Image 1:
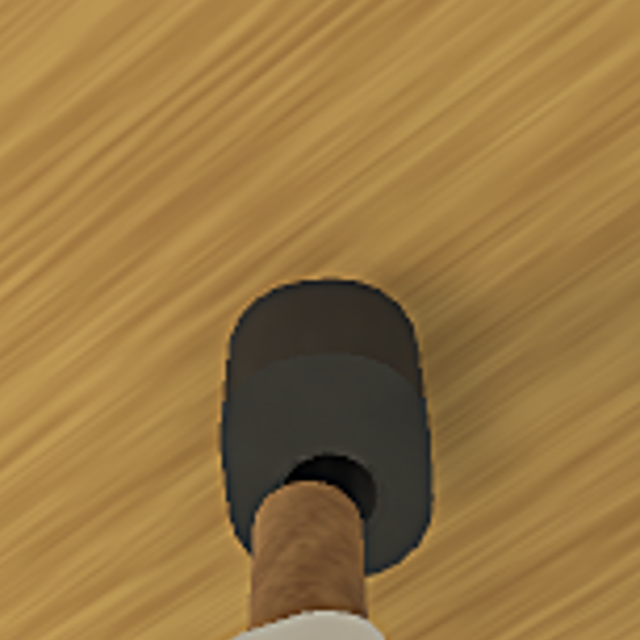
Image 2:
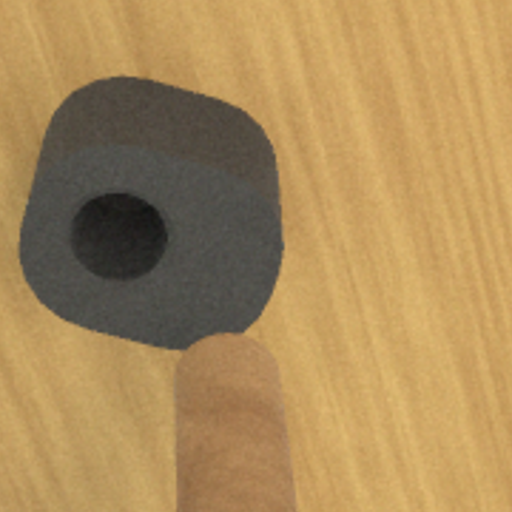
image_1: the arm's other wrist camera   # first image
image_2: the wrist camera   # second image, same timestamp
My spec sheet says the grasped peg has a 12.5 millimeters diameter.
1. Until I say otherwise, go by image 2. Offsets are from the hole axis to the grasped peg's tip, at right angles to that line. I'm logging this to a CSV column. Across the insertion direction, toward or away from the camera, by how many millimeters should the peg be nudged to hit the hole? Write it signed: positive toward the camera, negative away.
1.6

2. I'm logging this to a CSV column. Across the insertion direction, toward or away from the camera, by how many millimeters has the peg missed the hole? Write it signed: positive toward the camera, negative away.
-1.6

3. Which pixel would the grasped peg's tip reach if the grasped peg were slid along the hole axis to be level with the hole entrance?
[225, 259]

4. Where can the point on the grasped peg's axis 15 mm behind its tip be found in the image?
[231, 442]

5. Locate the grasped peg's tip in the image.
[226, 371]

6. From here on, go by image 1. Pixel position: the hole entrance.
[329, 501]

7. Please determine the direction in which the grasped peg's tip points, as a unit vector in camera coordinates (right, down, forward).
[0.01, -0.44, 0.90]

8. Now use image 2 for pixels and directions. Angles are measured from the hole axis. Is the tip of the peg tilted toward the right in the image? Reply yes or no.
no

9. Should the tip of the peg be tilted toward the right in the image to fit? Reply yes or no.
yes

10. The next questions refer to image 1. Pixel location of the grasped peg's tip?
[307, 522]

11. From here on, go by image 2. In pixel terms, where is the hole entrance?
[118, 241]

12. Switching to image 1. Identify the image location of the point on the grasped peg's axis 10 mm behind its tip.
[307, 565]

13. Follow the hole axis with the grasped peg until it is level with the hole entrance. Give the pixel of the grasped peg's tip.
[308, 407]

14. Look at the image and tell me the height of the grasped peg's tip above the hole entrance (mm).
29.7
